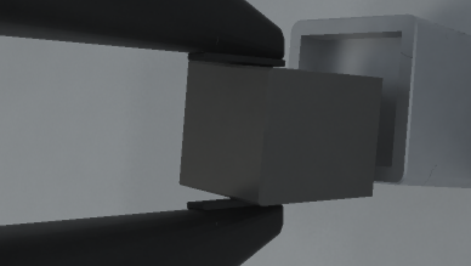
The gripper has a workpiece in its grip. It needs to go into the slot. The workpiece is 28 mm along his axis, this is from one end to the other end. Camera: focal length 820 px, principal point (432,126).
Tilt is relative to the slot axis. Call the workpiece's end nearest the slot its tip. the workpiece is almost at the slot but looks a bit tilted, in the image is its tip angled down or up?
its tip is angled up.
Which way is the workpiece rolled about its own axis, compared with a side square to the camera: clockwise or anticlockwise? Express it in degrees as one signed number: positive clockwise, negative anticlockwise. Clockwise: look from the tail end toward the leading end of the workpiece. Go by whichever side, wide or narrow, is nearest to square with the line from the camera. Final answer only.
6
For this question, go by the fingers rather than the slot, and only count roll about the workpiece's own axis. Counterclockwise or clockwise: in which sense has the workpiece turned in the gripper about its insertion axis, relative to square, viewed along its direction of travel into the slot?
Clockwise
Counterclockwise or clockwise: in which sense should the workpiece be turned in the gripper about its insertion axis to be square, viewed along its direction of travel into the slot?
Counterclockwise
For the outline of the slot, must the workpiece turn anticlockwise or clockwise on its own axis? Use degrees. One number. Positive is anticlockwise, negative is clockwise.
5
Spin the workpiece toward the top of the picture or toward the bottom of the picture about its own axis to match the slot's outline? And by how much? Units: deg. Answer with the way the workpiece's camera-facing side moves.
Up, 5 degrees
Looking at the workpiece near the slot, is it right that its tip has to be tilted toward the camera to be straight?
No
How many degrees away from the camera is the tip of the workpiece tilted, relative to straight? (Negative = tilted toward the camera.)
-4°
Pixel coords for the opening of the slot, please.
(344,97)
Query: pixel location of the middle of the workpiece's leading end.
(336,130)
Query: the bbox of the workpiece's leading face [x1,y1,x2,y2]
[295, 72, 382, 193]
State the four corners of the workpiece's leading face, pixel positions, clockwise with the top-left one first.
(303,72), (382,80), (372,193), (295,176)
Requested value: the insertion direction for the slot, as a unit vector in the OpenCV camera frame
[0.55, 0.09, 0.83]
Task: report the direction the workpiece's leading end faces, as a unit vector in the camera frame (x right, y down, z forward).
[0.61, 0.01, 0.79]
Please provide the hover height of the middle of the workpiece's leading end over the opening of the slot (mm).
1.7 mm
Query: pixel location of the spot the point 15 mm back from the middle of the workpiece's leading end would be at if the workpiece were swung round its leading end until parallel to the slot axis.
(283,123)
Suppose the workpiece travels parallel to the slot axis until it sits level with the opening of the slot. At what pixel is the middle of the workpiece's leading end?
(342,131)
